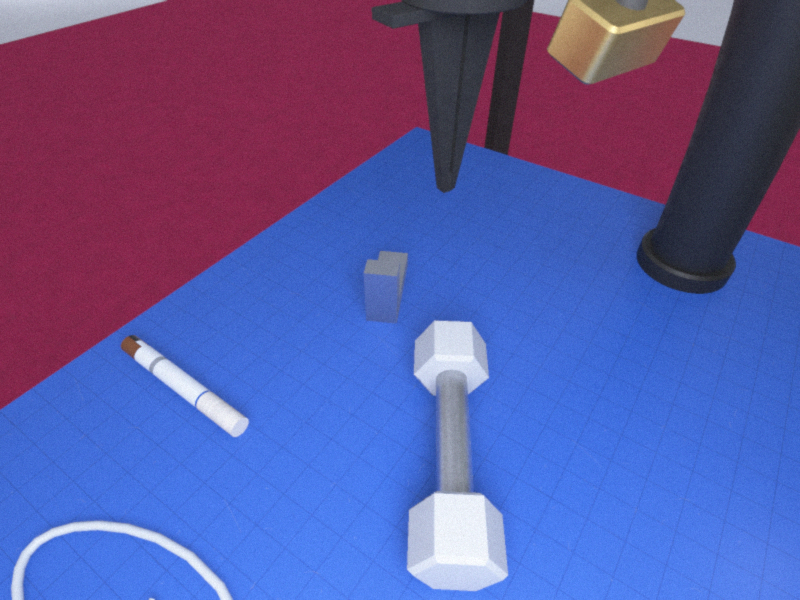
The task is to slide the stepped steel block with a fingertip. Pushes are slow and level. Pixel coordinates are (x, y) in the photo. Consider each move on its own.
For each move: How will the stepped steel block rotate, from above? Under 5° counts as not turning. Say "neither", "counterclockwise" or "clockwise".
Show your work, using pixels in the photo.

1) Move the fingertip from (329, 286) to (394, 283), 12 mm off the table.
Center of mass: (386, 285)
Looking along the push, its line passes 9 mm left of the center of mass.
Pushing on the left turns it clockwise.
Answer: clockwise

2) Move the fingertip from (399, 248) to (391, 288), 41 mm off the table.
Center of mass: (386, 285)
Looking along the push, its line passes 9 mm left of the center of mass.
Pushing on the left turns it clockwise.
Answer: clockwise

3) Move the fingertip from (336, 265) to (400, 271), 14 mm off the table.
Center of mass: (386, 285)
Looking along the push, its line passes 27 mm left of the center of mass.
Pushing on the left turns it clockwise.
Answer: clockwise

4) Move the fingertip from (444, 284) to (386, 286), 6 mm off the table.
Center of mass: (386, 285)
Looking along the push, its line passes 12 mm right of the center of mass.
Pushing on the right turns it counterclockwise.
Answer: counterclockwise

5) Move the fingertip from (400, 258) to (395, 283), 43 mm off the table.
Center of mass: (386, 285)
Looking along the push, its line passes 12 mm left of the center of mass.
Pushing on the left turns it clockwise.
Answer: clockwise
